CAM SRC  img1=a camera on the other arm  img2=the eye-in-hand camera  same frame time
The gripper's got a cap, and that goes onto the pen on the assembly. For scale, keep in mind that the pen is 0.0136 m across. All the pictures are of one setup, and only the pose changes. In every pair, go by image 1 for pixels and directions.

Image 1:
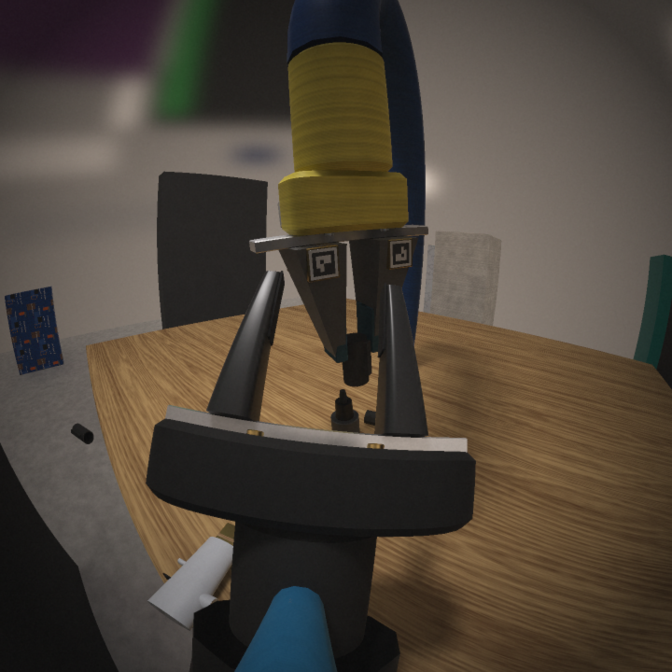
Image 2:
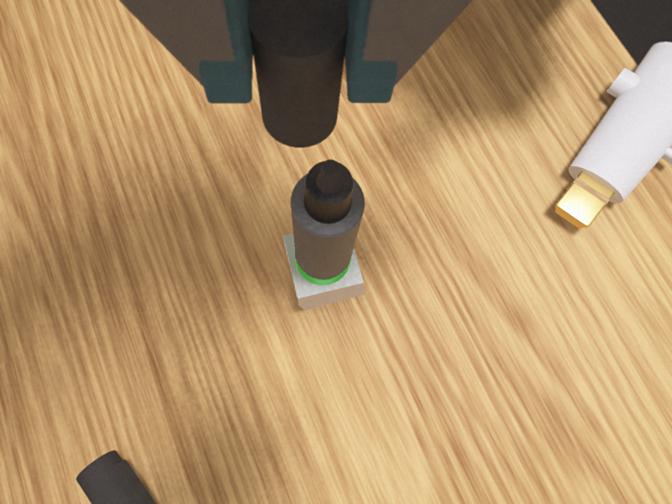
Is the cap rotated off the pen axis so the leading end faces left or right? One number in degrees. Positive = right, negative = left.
1
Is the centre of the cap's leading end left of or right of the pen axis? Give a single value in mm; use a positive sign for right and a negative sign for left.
10.0
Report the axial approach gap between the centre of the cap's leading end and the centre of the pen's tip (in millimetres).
9.9

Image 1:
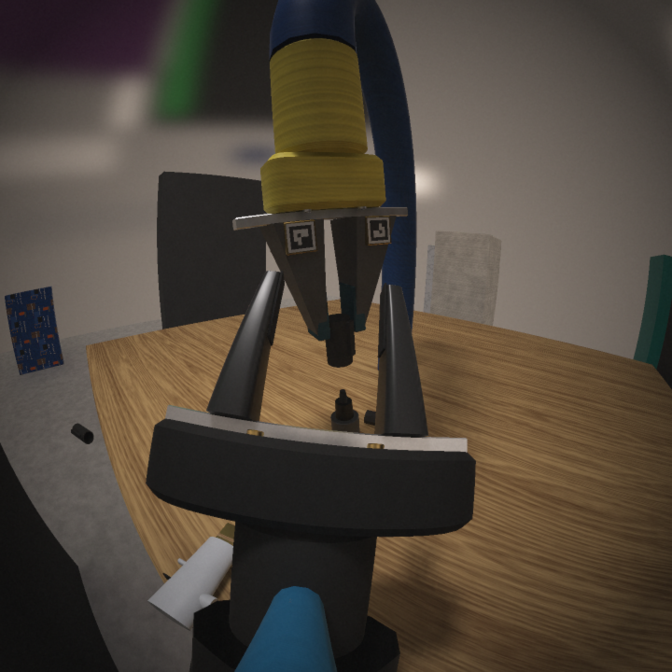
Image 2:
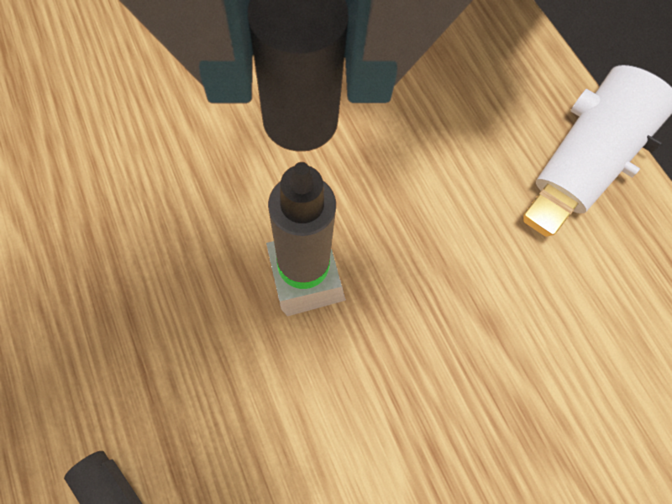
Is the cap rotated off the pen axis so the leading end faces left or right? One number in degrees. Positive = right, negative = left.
0
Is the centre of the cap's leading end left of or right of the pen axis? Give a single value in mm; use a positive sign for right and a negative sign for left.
0.0
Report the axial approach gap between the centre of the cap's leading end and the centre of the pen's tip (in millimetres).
22.6

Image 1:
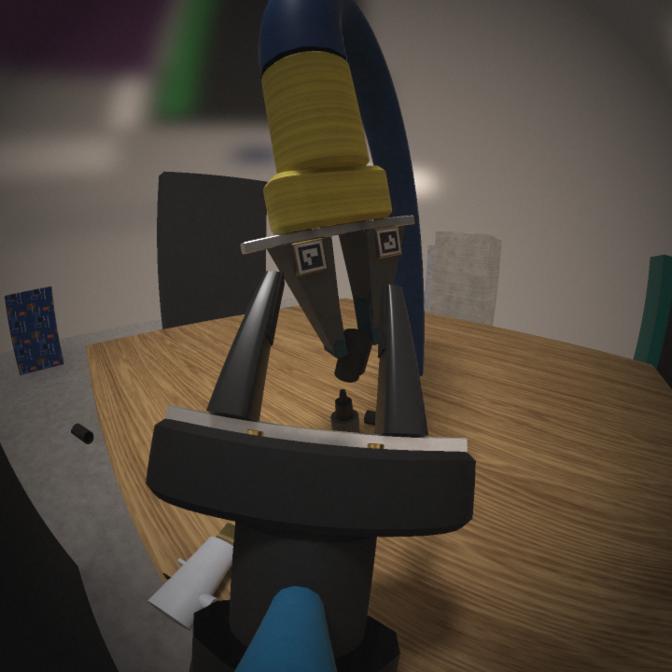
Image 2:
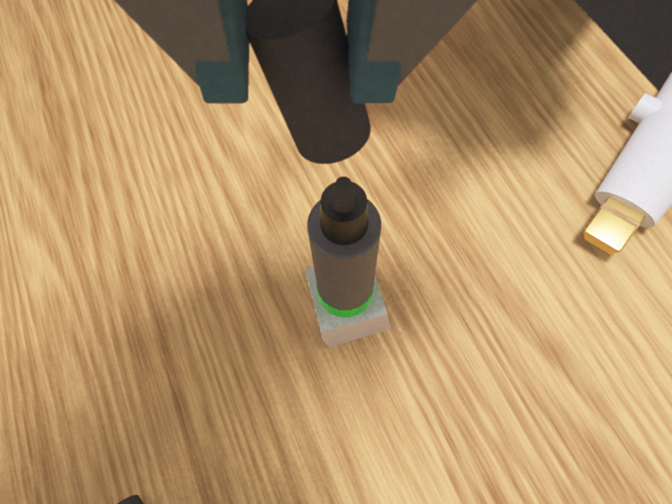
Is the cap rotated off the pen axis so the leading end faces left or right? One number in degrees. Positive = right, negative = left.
-16
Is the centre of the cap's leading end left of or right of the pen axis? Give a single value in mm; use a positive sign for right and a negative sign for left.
3.6
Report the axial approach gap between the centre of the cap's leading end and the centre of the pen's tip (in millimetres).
13.5

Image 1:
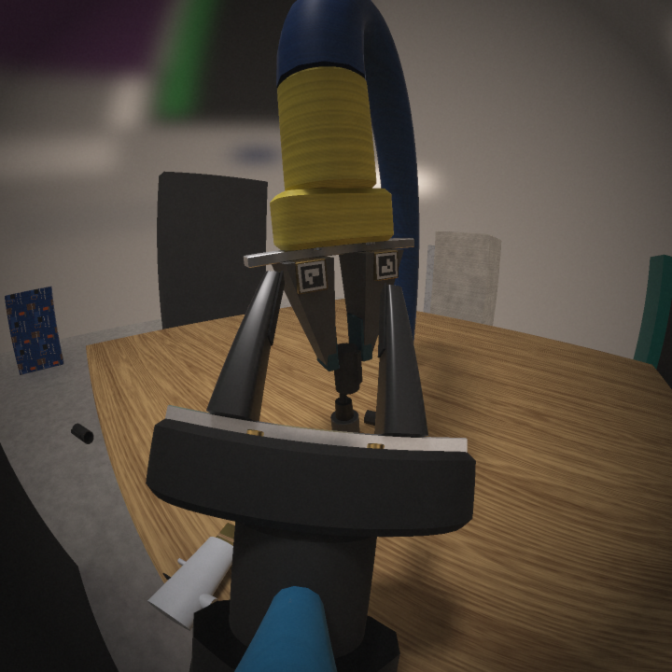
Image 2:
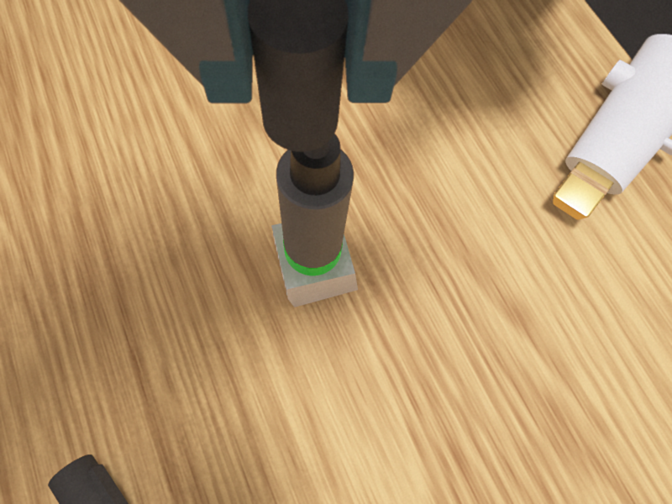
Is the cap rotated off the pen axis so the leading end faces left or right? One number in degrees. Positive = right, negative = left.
0
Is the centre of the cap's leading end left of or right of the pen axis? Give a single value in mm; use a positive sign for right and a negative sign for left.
3.7
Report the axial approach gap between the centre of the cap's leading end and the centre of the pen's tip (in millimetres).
1.2

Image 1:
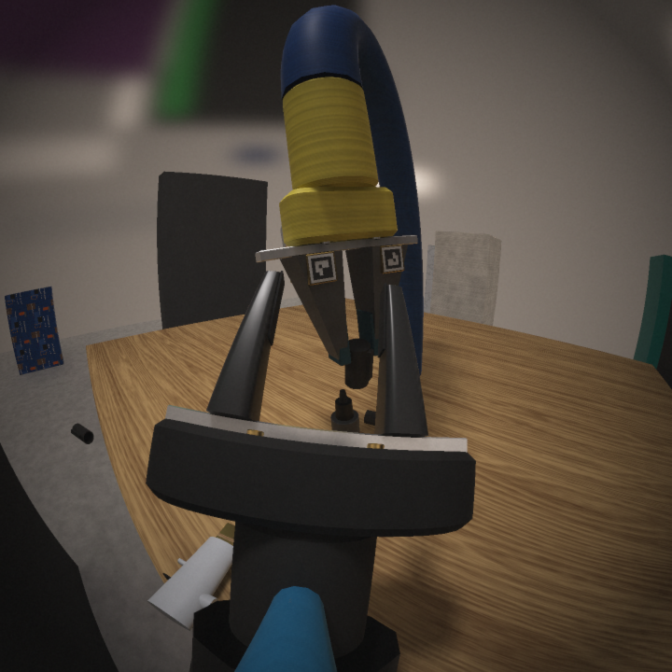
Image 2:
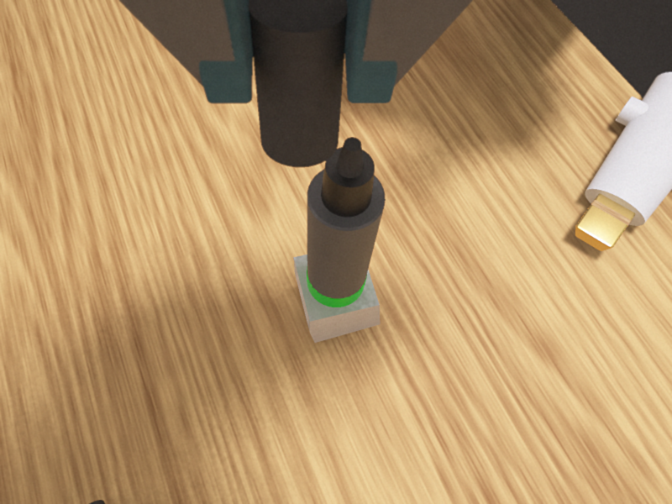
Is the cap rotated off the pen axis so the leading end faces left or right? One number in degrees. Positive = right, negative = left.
-4
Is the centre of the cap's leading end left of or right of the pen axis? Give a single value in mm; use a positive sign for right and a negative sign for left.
10.4
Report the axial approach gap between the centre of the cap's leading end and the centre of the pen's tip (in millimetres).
2.7

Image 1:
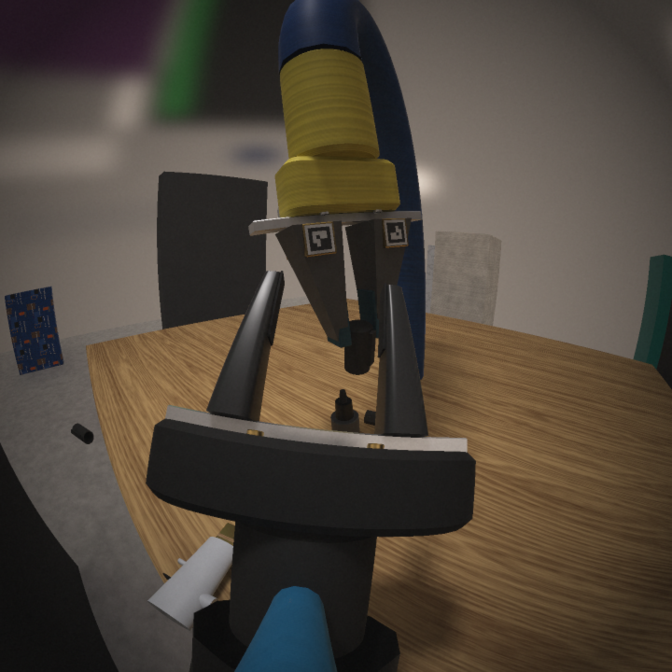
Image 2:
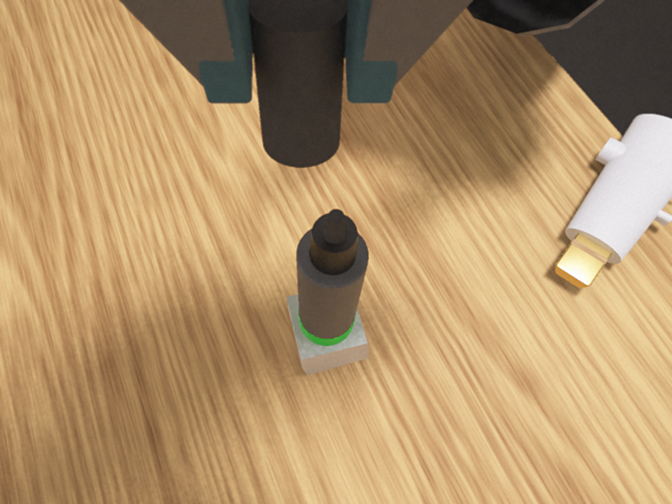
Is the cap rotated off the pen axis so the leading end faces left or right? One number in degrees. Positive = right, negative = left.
-4
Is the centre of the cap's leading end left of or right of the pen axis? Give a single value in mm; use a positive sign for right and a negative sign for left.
11.0
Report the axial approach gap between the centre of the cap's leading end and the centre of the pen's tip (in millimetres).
19.3
